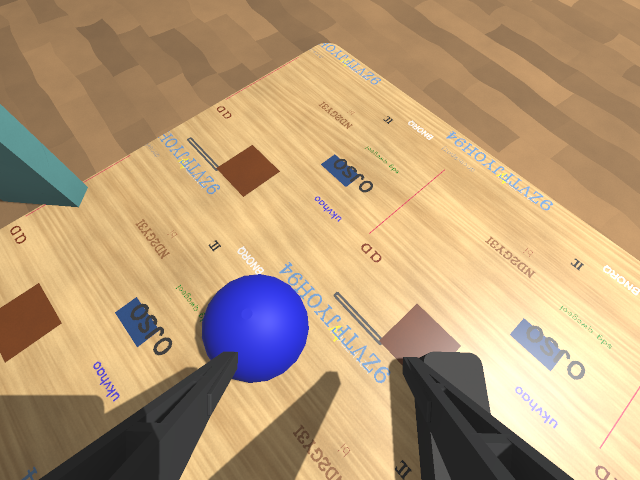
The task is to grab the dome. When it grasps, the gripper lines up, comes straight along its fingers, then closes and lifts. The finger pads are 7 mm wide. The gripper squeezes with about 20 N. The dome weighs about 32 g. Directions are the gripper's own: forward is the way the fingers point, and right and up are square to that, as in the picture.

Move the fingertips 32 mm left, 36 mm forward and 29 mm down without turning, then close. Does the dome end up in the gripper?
No.

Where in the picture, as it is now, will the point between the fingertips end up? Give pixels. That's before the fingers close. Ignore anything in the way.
(257, 385)

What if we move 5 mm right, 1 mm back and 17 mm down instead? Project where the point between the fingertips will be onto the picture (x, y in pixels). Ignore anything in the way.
(332, 406)

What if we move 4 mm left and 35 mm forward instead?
(313, 332)
